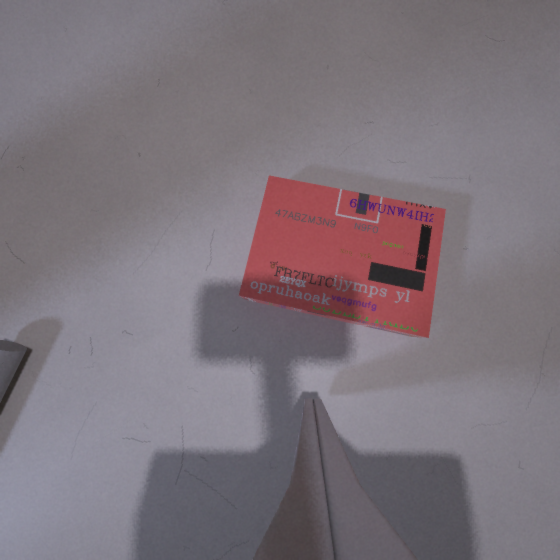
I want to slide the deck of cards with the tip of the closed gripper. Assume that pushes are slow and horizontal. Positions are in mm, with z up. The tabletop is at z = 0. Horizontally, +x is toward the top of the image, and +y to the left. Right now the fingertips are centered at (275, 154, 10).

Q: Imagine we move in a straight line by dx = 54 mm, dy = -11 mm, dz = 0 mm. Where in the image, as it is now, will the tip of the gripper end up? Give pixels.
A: (334, 282)

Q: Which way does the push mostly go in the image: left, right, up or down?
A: up

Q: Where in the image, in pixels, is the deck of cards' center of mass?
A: (340, 256)

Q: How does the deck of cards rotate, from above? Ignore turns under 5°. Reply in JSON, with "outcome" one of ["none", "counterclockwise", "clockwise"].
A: {"outcome": "none"}

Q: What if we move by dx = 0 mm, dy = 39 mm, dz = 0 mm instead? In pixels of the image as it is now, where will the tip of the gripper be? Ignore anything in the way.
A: (222, 404)

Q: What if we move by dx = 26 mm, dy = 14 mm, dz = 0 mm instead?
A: (281, 344)
